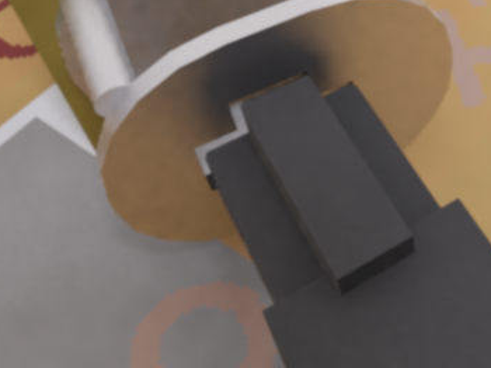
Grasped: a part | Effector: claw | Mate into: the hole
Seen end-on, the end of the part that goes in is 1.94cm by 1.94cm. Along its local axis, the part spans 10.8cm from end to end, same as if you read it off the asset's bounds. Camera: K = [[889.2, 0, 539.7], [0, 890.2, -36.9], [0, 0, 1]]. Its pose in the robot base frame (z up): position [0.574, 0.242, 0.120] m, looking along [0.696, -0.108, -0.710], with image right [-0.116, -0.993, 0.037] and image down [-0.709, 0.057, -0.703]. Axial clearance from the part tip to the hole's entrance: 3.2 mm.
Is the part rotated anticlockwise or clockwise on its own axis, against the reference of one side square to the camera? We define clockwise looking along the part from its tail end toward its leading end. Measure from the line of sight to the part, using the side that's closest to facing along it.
clockwise
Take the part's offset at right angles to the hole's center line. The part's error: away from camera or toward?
Toward the camera.
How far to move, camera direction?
4.0 mm away from the camera.
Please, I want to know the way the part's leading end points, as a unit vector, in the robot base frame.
[0.88, 0.48, -0.02]
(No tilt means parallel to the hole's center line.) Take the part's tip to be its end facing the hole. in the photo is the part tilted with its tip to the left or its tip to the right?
left
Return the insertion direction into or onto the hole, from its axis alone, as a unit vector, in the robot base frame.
[0.91, 0.42, 0.00]
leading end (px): (286, 135)
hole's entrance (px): (282, 135)
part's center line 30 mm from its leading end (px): (403, 334)
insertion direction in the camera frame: [-0.53, -0.62, 0.58]
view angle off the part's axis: 53.8°
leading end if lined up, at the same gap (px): (291, 153)
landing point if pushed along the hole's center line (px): (277, 117)
